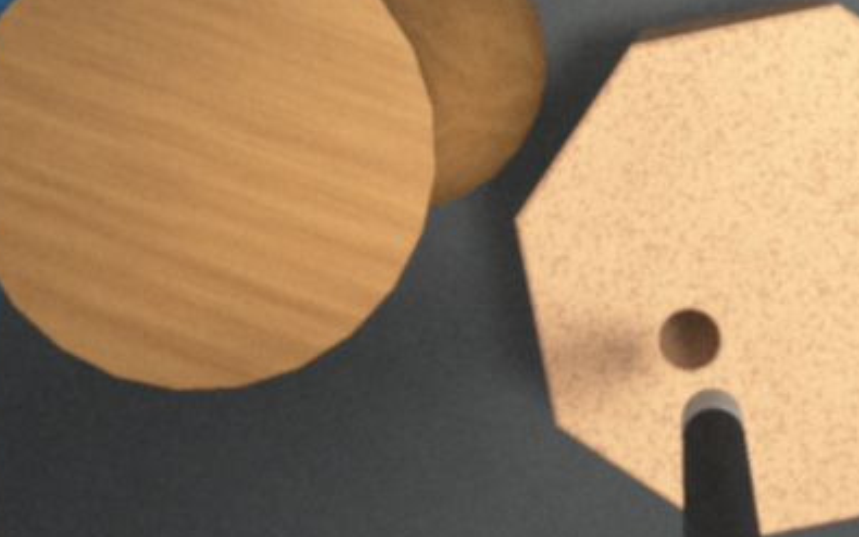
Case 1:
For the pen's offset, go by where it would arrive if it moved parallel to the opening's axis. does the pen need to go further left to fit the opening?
yes

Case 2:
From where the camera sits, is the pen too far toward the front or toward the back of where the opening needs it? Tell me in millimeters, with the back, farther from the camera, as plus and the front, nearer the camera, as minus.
-0.9 mm

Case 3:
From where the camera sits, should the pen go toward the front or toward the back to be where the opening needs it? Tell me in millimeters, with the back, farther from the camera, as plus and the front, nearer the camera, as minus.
+0.9 mm

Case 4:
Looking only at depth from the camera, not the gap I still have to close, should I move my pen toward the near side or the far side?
Toward the far side.
